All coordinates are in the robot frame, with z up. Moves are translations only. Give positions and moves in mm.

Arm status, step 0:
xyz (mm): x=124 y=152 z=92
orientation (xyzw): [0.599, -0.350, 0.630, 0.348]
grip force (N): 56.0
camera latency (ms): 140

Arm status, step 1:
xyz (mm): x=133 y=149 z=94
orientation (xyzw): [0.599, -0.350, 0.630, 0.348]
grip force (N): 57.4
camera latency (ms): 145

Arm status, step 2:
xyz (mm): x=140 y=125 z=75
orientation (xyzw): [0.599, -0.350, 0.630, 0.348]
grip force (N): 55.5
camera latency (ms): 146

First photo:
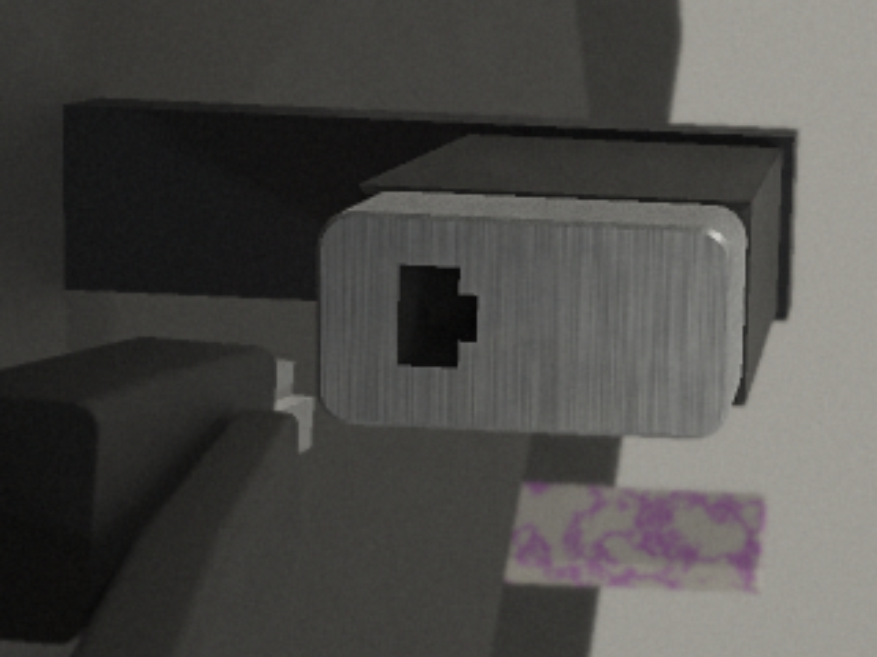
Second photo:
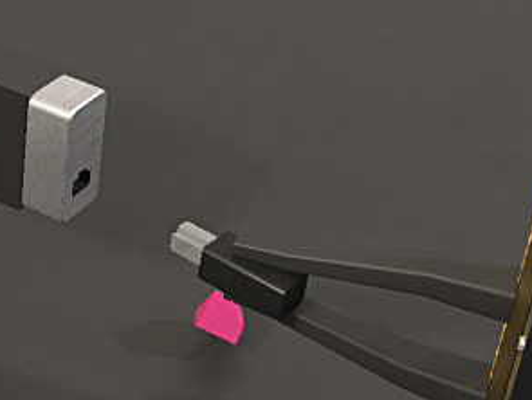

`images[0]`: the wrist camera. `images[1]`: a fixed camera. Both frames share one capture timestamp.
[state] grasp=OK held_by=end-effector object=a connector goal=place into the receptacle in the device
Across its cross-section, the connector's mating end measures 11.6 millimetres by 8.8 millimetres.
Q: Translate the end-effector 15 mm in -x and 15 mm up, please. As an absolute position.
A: x=125 y=125 z=90

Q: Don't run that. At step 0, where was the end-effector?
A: x=124 y=152 z=92
